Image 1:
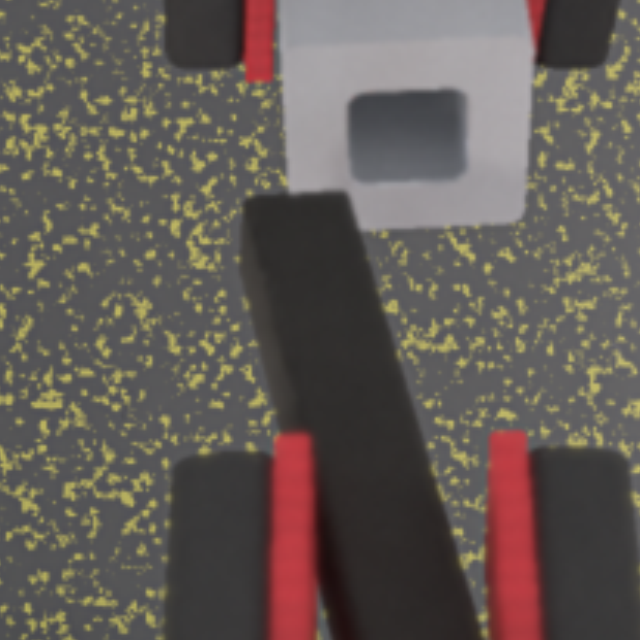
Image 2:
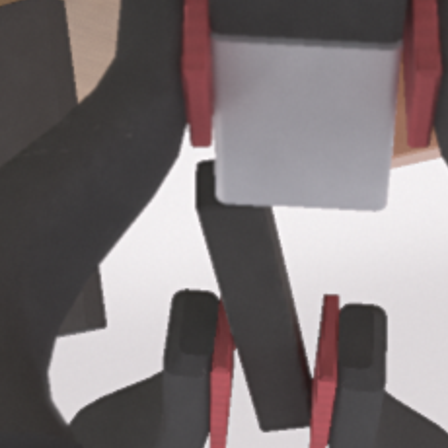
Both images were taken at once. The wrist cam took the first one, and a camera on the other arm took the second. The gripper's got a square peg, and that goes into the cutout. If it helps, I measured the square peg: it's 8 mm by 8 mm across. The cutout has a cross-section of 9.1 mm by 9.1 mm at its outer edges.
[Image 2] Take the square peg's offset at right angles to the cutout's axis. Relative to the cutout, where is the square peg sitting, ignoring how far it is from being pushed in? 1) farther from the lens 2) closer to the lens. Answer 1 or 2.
1
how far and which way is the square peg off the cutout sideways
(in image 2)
9.0 mm left
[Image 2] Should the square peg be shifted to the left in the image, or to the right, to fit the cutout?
It should be shifted to the right.
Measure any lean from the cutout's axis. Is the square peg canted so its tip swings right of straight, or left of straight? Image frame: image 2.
Left
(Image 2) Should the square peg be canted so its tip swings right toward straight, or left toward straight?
Right
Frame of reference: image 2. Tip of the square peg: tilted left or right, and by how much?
Left by 9°
